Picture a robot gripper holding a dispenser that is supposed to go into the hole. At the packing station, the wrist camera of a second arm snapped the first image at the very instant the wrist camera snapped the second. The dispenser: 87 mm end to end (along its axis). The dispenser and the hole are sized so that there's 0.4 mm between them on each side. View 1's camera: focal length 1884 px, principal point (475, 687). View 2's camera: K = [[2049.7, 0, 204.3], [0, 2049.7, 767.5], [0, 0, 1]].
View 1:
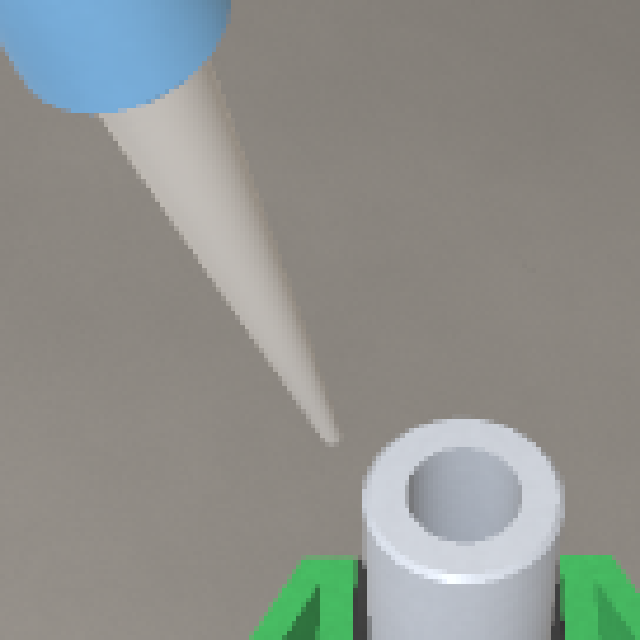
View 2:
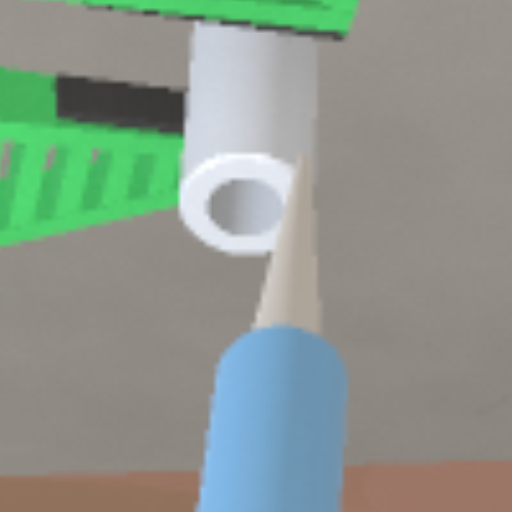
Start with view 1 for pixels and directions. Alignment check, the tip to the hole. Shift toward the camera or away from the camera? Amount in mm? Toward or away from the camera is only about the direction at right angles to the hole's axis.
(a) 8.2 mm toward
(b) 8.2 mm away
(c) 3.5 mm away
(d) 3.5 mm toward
d

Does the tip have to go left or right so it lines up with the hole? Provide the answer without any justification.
Right

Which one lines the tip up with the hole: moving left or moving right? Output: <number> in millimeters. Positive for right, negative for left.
7.9

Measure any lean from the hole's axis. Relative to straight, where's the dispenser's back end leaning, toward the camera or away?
It's leaning toward the camera.

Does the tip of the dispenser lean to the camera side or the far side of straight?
It leans to the far side, by 4.6°.

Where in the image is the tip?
(332, 435)

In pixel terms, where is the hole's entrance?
(464, 494)

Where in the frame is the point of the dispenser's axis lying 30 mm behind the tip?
(157, 93)

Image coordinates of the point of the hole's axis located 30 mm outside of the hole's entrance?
(477, 117)

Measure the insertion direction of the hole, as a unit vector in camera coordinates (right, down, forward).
[-0.03, 0.49, 0.87]

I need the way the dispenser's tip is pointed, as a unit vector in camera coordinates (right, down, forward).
[0.20, 0.40, 0.89]

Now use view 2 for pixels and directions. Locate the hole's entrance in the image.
(245, 208)

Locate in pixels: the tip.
(303, 160)

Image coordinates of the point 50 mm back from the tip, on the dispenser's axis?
(269, 507)

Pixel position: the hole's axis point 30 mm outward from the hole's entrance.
(229, 462)

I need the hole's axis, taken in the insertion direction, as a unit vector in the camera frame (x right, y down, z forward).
[0.05, -0.85, 0.53]

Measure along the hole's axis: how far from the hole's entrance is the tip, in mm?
1.3 mm

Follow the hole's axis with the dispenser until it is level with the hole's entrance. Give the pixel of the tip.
(304, 150)

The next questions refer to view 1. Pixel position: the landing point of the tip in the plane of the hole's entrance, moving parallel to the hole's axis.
(333, 449)

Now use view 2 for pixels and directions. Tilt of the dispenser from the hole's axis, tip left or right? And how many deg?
Right, 1.9°

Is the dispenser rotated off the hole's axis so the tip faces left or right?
Right
